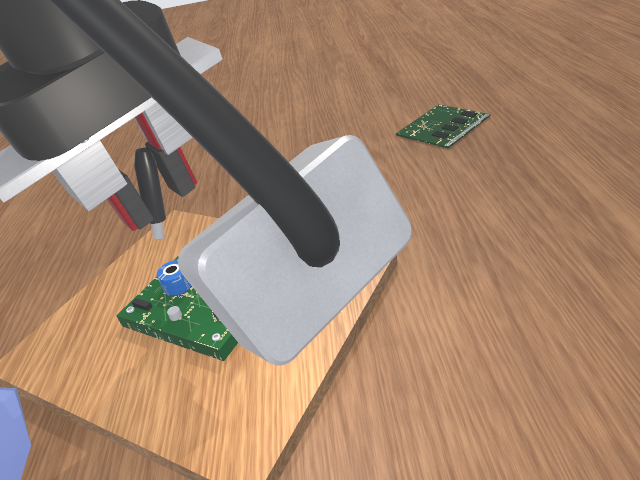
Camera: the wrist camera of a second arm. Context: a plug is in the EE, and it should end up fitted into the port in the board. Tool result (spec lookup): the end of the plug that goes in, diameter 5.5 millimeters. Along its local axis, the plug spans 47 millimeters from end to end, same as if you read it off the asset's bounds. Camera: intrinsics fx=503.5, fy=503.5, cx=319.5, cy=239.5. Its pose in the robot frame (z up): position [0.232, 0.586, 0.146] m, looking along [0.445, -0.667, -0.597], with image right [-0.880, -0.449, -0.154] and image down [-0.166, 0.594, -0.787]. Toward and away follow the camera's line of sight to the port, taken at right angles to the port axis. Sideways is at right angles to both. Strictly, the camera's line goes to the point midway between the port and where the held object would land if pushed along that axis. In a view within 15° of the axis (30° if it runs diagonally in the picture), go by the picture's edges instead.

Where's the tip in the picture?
(159, 237)

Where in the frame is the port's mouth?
(171, 269)

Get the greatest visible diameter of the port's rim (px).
12 px

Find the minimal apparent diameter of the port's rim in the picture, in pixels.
7 px

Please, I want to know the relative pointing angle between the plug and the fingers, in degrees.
21°

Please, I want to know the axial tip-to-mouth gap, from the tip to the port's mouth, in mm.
21.2 mm

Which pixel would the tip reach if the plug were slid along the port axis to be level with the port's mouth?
(172, 269)

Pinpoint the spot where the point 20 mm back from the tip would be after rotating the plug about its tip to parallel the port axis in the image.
(145, 205)

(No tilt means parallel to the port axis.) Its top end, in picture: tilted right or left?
right

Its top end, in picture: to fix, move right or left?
left

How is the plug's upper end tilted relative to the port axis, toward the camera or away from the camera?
away

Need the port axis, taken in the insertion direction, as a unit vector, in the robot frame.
[0.00, 0.00, -1.00]

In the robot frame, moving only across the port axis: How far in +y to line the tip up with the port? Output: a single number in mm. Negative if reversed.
+0.5

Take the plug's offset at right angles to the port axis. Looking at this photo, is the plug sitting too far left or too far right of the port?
It's sitting too far right.

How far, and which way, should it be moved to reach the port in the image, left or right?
0.9 mm left

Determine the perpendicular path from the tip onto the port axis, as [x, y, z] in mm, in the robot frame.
[0.8, 0.5, 0.0]
